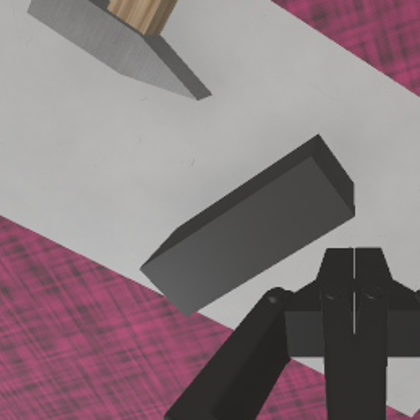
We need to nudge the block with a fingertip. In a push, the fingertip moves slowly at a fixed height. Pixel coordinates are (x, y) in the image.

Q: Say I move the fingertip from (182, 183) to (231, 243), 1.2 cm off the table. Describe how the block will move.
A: It slides, and turns counterclockwise by about 40° (seen from above).
